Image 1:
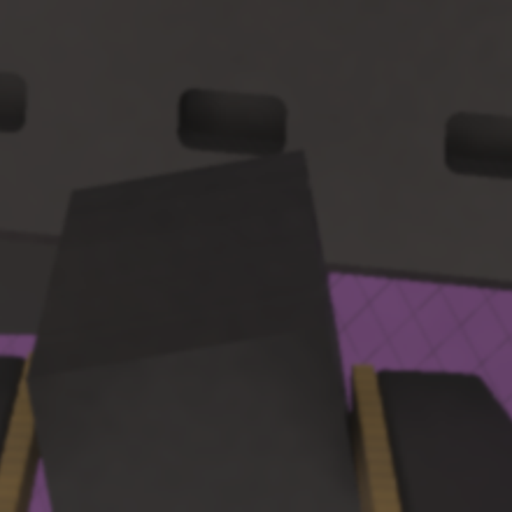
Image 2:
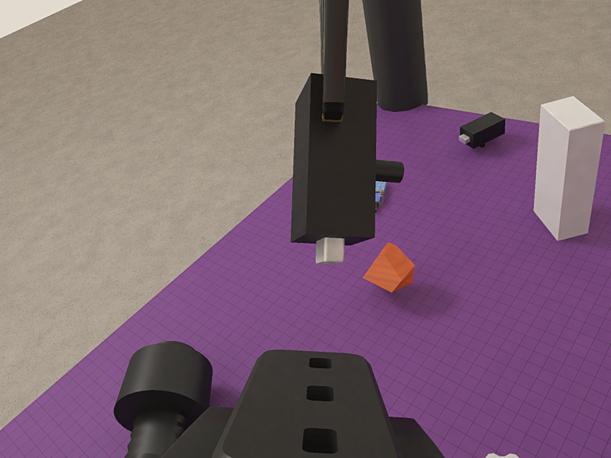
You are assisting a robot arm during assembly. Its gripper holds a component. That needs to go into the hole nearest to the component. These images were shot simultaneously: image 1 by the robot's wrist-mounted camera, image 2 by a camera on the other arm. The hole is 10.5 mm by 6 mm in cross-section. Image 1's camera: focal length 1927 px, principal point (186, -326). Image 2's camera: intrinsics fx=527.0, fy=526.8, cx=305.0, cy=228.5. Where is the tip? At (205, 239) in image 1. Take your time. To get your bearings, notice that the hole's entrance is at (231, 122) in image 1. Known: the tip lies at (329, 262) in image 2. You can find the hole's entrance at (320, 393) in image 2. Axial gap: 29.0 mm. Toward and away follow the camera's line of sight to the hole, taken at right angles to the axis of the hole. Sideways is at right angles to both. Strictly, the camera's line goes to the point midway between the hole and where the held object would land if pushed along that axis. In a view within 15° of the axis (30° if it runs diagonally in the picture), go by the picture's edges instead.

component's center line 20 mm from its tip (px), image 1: (203, 338)
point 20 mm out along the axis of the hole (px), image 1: (199, 192)
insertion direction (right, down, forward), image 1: [0.16, -0.07, 0.98]
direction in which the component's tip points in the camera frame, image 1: [0.02, -0.05, 1.00]
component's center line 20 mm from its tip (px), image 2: (331, 176)
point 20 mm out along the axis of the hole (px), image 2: (324, 303)
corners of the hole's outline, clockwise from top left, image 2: (307, 385), (333, 386), (334, 401), (306, 400)
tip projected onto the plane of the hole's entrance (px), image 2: (323, 390)
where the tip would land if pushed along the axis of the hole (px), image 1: (252, 131)
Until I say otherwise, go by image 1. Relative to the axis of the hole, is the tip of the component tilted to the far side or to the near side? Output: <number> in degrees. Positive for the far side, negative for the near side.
4
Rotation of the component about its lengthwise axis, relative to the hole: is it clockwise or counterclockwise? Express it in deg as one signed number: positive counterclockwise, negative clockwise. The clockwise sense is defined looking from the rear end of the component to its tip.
13
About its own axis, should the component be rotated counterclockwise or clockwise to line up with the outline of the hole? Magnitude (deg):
13 degrees clockwise
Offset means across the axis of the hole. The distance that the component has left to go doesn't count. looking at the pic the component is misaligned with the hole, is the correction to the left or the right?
to the left
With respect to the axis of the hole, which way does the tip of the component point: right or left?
left
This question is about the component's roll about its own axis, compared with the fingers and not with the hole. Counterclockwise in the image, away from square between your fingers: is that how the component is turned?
Yes
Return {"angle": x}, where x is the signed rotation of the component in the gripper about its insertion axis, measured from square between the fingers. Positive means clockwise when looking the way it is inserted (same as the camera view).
{"angle": -12}
